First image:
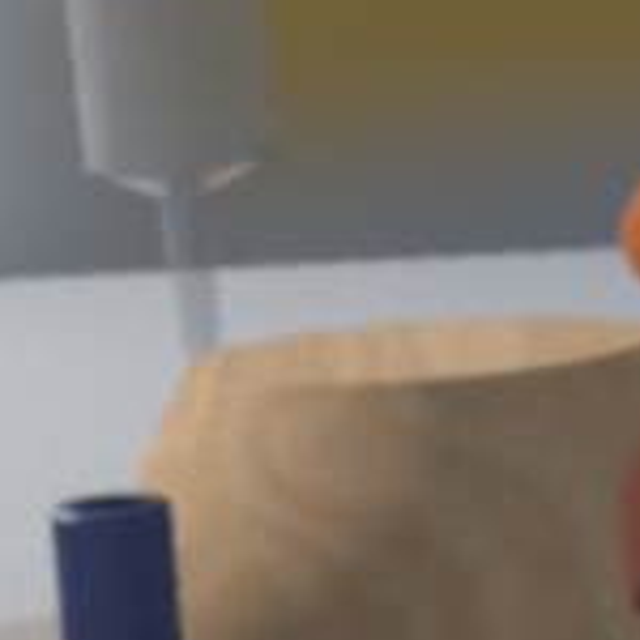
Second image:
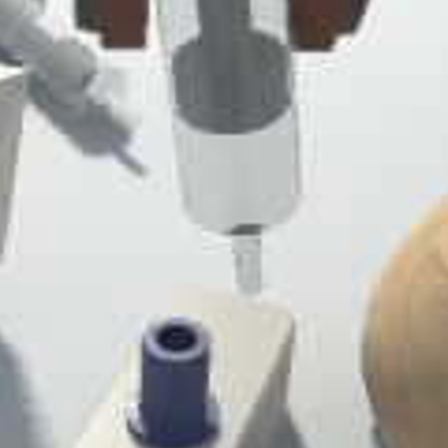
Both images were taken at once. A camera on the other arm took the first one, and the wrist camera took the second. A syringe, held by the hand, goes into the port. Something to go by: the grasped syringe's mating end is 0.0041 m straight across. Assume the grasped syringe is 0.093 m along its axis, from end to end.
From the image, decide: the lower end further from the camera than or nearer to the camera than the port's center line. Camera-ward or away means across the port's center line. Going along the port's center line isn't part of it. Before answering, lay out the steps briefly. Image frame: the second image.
The second image: lower end at (250, 288), port at (176, 338)
The first image: lower end at (201, 349), port at (110, 502)
Let g be the gap along the axis, d the offset away from the second image's camera, and s the offset to the right in the second image
s ≈ 9.8 mm
In the second image it looks 7.3 mm out along the axis: 0.76 g + 0.65 d - 0.03 s = 7.3
In the first image it looks 12.0 mm out along the axis: 0.98 g + 0.14 d + 0.11 s = 12.0
Solving: g = 11.4 mm, d = -1.6 mm
Answer: nearer
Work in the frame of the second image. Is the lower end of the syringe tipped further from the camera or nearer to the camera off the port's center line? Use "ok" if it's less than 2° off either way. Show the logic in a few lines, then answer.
If it were straight, the syringe would be seen about 52° from end-on
It's seen about 46° from end-on
Its rear end leans 52 - 46 = 6° nearer to the camera, so its lower end points further from the camera
Answer: further
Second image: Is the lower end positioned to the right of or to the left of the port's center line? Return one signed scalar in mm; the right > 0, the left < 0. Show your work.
Lower end at (250, 288), port at (176, 338)
Gap along the axis ≈ 11.2 mm
Pushed straight in, it lands at (244, 350)
Its miss has a component of 69.2 px to the right
Scale that way ≈ 7.03 px/mm
Offset = 69.2 / 7.03 = 9.8 mm
Answer: 9.8
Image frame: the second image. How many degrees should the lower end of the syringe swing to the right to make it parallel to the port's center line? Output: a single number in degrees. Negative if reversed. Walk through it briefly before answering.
Lower end at (250, 288)
30 mm back along its center line: (234, 108)
If it were straight, that would be at (267, 94)
The difference has a component of 33.2 px to the left
At about 8.26 px/mm, that's 33.2 / 8.26 = 4.0 mm
Its rear end leans asin(4.0 / 30) = 8° that way, so its lower end points to the right
Answer: -8
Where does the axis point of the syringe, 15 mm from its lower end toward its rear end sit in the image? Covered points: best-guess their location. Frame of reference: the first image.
(183, 171)
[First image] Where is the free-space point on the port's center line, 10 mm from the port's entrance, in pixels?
(100, 381)
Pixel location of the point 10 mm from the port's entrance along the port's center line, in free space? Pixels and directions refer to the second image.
(179, 283)
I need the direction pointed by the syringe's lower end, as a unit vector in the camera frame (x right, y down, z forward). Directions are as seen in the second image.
[0.14, 0.83, 0.54]
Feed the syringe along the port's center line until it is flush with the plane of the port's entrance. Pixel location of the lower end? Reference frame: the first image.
(211, 483)
